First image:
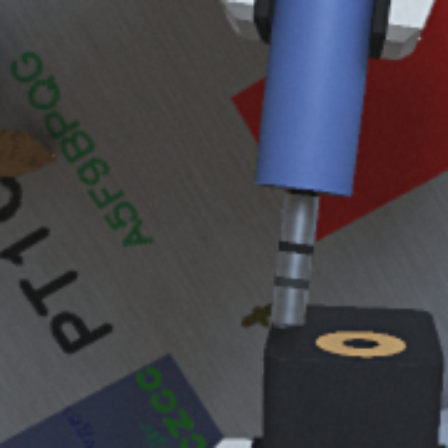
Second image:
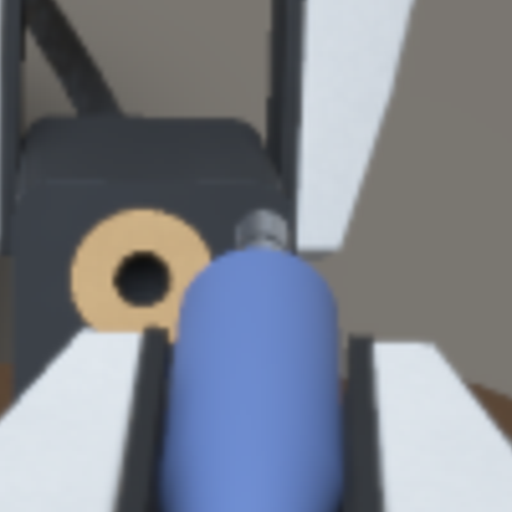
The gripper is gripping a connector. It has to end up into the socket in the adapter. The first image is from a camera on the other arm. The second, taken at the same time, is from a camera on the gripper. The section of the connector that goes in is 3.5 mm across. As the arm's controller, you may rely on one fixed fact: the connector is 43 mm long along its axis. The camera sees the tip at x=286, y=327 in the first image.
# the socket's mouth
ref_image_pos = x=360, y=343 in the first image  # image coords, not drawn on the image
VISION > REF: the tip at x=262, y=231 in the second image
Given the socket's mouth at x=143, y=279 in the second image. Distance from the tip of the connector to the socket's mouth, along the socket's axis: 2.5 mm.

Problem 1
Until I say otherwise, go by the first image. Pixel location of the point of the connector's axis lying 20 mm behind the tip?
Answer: x=309, y=129
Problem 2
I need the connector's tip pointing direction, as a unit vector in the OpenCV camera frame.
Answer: [-0.13, 0.98, 0.15]
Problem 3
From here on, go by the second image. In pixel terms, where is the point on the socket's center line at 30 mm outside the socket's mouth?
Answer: x=158, y=410
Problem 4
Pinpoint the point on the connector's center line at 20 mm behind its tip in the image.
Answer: x=256, y=366
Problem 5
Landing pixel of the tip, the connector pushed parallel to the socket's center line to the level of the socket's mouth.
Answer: x=259, y=223
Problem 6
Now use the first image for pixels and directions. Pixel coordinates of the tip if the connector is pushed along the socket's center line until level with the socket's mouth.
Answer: x=286, y=351
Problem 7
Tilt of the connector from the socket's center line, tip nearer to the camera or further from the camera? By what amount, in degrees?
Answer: 10.5 deg nearer
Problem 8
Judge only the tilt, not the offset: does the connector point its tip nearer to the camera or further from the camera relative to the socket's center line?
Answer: nearer
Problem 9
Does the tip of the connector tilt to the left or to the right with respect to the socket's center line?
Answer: left
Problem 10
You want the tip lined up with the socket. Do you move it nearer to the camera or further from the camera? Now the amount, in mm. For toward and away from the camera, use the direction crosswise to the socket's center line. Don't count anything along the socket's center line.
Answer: 3.9 mm further
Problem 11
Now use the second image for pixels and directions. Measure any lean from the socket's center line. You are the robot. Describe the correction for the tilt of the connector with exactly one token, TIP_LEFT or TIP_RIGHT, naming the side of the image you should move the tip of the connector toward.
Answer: TIP_LEFT
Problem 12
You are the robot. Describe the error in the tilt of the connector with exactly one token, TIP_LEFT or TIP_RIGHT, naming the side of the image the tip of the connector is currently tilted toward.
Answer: TIP_RIGHT
